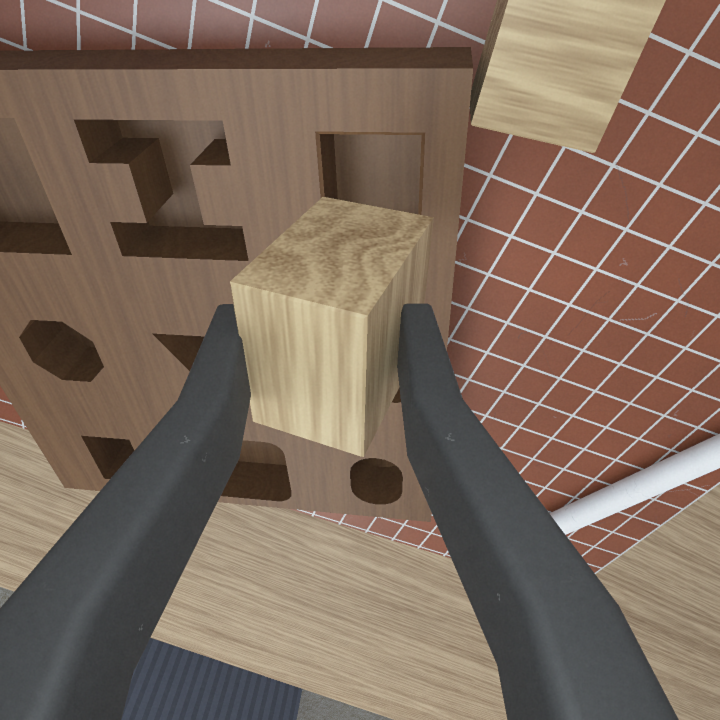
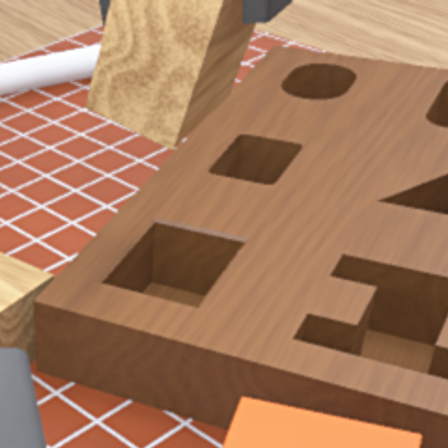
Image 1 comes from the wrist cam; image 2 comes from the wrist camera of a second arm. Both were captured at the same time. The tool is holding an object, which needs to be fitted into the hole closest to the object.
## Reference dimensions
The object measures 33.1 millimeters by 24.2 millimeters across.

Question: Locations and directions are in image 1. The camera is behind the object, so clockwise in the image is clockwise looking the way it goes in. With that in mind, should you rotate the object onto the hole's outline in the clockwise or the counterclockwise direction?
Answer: Rotate it in the counterclockwise direction.

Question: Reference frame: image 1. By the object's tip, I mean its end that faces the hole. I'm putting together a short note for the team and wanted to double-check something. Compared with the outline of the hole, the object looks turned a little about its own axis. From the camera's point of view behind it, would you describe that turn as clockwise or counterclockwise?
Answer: Clockwise

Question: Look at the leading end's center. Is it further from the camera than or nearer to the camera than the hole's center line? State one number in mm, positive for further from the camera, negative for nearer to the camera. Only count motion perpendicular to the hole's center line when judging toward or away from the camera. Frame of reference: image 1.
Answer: -3.9

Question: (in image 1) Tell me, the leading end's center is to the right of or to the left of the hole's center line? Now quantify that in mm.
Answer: Right, 5.3 mm
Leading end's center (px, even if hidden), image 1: [374, 275]
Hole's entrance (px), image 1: [370, 200]
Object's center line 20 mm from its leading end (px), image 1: [339, 324]
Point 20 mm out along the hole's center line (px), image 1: [362, 233]
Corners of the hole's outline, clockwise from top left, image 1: [319, 135], [421, 136], [416, 257], [328, 254]
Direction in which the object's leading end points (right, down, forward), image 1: [0.37, -0.60, 0.71]
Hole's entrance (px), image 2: [174, 259]
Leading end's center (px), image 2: [158, 102]
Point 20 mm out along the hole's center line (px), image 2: [179, 193]
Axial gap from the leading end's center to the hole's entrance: 44.6 mm
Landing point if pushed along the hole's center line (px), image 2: [150, 259]
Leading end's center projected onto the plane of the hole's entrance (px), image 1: [391, 192]

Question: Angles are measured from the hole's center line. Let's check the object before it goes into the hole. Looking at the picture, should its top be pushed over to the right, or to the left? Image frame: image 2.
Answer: Left

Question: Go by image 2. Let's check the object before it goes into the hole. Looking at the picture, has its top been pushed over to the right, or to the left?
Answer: Right
